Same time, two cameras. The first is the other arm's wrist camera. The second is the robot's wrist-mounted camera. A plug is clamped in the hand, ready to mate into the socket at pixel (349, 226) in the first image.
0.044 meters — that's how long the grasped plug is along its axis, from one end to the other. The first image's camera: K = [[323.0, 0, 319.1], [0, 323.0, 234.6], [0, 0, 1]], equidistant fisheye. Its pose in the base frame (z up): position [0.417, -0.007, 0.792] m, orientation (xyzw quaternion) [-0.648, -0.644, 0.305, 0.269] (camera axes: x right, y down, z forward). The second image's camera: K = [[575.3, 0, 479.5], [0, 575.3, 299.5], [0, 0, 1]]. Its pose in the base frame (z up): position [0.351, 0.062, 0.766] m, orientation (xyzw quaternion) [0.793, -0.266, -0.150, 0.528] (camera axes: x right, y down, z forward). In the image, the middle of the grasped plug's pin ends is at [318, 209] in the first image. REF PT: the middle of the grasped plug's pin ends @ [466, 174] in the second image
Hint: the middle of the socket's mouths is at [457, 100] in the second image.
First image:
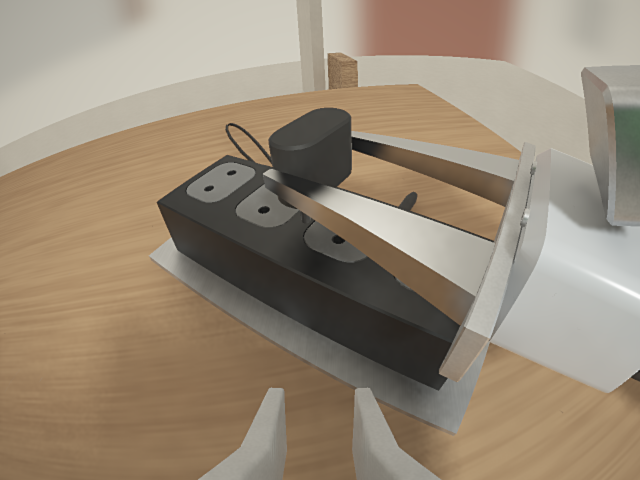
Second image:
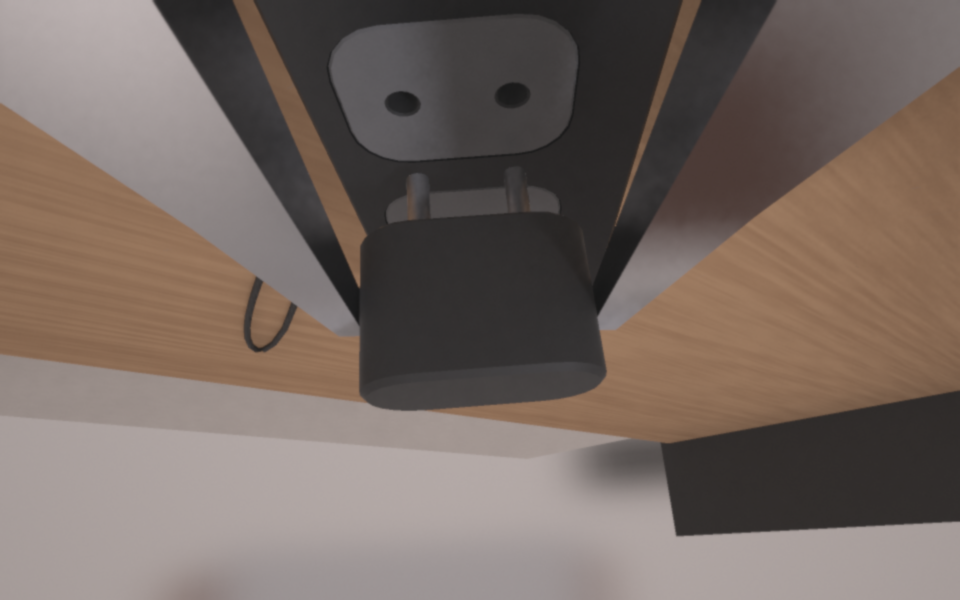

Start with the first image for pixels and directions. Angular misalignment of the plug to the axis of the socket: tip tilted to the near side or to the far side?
far side
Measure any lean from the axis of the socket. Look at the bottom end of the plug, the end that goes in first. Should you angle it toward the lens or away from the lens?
toward
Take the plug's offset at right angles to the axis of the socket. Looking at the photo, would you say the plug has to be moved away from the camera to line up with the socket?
No
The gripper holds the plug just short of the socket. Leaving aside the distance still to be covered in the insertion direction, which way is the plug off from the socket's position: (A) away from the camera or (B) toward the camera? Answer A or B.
A
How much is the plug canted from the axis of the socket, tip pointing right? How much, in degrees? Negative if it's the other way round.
0.6
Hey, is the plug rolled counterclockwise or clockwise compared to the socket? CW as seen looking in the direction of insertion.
clockwise
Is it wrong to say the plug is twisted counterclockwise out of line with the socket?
Yes
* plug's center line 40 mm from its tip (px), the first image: [312, 133]
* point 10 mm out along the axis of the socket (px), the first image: [349, 209]
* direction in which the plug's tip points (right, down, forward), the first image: [0.06, 0.72, 0.69]
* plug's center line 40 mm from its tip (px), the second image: [482, 370]
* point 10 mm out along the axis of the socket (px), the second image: [459, 147]
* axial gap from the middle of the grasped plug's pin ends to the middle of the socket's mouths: 3.7 mm
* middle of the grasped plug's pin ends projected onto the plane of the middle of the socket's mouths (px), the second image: [465, 159]
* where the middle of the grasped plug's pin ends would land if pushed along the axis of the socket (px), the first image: [318, 215]
